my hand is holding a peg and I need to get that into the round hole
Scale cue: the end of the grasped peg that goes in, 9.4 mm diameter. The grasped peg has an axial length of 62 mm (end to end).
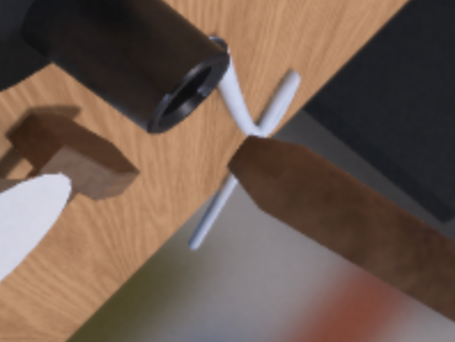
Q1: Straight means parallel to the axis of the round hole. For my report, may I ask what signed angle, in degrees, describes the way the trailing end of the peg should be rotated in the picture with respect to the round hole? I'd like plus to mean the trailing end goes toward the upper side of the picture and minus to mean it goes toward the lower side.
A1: -7°
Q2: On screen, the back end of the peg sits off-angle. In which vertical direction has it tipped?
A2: Up
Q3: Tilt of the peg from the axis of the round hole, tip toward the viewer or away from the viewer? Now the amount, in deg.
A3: 5° toward
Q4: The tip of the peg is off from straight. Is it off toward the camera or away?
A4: toward
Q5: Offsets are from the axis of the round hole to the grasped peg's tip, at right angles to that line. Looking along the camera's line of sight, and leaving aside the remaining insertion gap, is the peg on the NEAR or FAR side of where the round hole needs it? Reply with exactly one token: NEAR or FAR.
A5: NEAR
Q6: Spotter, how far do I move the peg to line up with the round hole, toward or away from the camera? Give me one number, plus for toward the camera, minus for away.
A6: -13.9 mm
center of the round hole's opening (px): (192, 95)
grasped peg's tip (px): (238, 150)
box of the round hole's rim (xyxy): [165, 68, 218, 122]
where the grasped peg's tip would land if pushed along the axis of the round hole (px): (156, 87)
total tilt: 8°
